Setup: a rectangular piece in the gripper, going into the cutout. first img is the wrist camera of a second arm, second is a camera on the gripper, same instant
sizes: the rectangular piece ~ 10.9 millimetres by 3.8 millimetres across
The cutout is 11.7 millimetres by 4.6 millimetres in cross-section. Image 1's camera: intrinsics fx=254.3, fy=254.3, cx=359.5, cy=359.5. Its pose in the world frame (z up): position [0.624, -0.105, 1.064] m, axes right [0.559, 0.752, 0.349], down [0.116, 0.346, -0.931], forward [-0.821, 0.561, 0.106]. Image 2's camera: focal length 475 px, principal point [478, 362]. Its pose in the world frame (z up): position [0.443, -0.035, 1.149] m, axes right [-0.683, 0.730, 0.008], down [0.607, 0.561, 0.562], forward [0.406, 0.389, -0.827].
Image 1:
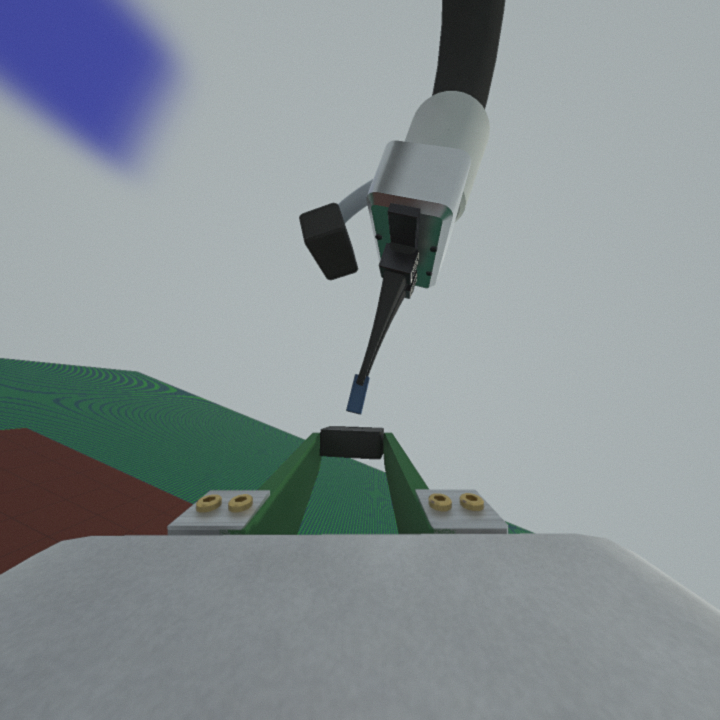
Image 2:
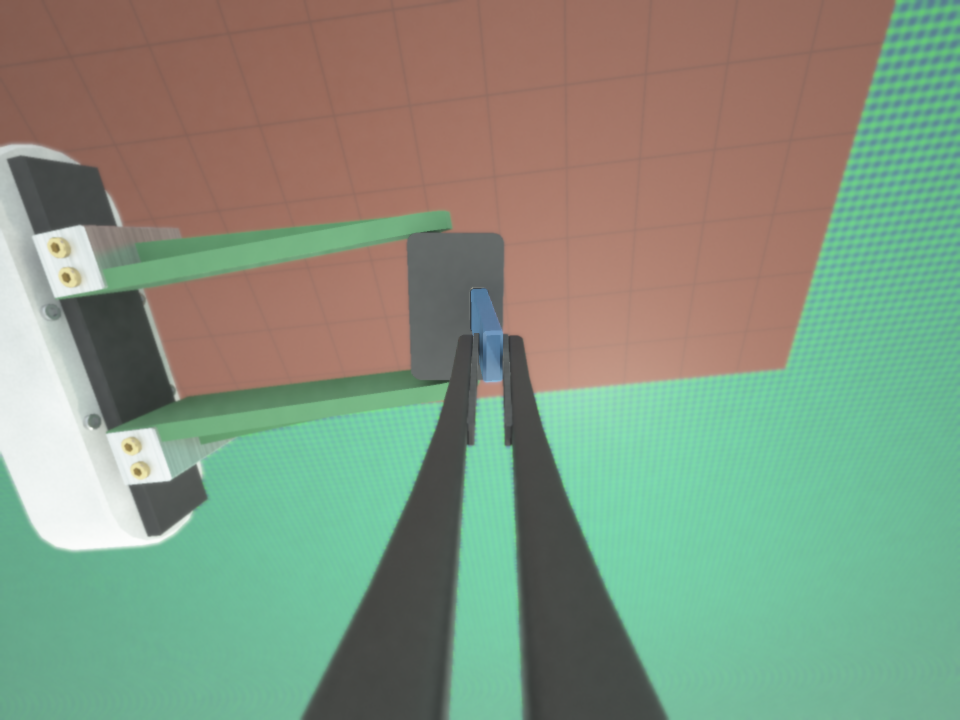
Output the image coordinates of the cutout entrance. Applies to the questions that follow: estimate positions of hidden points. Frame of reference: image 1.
[355, 427]

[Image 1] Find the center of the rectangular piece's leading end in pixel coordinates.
[353, 413]

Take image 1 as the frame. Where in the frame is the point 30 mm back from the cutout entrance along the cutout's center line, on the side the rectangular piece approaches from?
[356, 383]

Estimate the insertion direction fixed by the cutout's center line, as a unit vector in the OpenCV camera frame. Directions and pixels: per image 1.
[-0.02, 0.99, -0.16]

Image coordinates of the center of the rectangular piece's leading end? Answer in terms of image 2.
[479, 309]

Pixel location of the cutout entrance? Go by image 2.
[479, 310]

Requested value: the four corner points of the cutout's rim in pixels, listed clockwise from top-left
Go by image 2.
[470, 288], [488, 288], [487, 332], [470, 332]

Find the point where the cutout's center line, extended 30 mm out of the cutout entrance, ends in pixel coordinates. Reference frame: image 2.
[477, 333]

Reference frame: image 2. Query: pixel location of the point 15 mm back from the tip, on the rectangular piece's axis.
[486, 334]

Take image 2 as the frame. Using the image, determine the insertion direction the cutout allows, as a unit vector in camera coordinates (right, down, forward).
[0.01, -0.25, 0.97]

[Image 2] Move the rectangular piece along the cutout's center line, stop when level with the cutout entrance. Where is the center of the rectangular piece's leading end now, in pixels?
[479, 304]

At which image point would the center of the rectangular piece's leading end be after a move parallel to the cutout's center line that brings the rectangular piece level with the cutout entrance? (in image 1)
[353, 427]

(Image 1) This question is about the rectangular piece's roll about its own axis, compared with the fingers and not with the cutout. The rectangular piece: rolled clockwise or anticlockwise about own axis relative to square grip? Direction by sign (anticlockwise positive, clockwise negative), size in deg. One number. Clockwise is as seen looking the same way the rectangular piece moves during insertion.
0.5

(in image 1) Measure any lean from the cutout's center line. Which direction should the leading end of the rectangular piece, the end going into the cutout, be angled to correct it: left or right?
right

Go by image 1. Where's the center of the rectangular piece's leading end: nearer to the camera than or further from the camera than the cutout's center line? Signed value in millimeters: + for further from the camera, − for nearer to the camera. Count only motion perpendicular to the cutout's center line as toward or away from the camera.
0

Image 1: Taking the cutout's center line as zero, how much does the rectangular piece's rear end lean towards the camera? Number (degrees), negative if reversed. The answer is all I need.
-4.1

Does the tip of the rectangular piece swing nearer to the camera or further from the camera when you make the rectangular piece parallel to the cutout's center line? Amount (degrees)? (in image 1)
4.1° further
